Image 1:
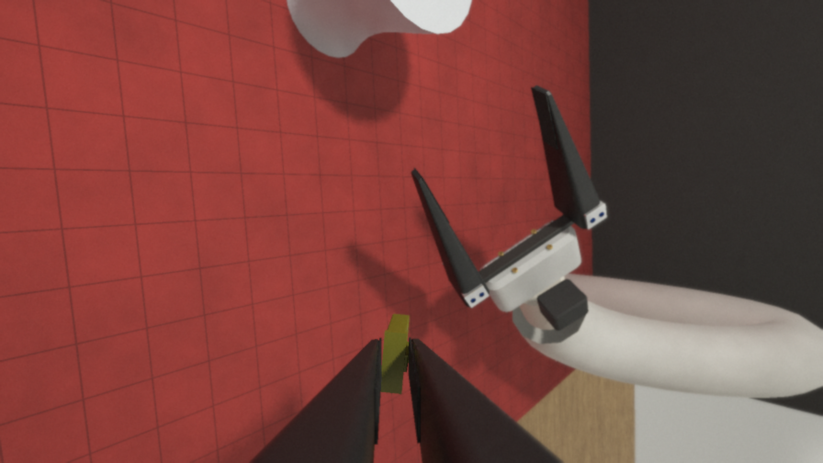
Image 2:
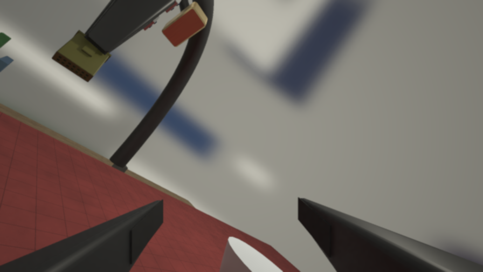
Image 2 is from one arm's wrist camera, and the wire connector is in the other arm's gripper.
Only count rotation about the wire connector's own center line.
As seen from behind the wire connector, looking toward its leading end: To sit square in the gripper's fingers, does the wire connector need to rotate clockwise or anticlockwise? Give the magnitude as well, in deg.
5 degrees anticlockwise
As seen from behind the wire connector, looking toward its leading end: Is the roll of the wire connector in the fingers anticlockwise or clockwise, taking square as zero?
clockwise
